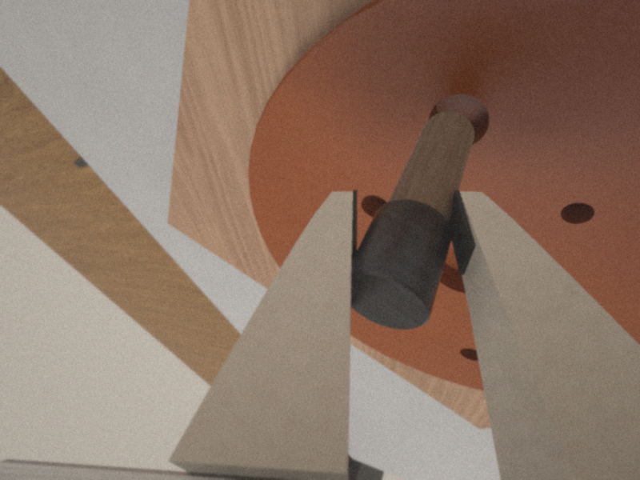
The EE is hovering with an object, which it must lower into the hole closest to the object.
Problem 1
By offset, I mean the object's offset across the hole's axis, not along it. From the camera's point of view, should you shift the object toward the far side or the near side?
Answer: The far side

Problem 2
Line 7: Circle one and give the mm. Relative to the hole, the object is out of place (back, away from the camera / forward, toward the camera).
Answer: Forward, toward the camera, 3 mm

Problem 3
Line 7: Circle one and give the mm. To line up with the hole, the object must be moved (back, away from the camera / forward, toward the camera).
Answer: Back, away from the camera, 3 mm

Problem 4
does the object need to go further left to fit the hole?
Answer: no

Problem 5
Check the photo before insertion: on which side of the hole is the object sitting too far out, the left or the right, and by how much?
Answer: The left, 2 mm
